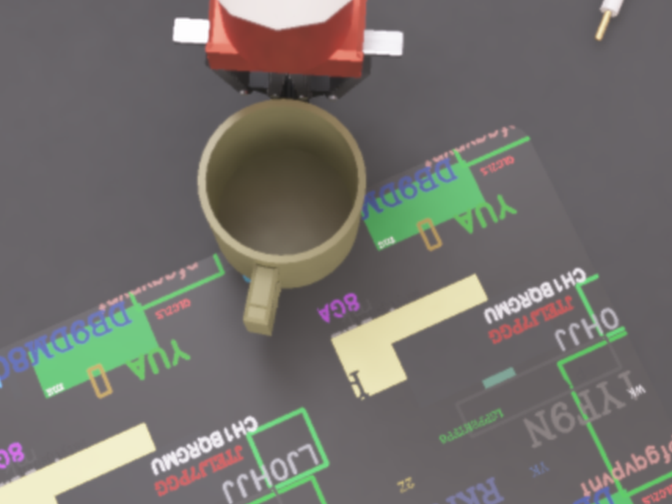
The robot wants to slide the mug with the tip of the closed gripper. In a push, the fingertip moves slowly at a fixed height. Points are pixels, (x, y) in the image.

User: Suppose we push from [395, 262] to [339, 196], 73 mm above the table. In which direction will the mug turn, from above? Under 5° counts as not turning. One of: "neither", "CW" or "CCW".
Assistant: CCW
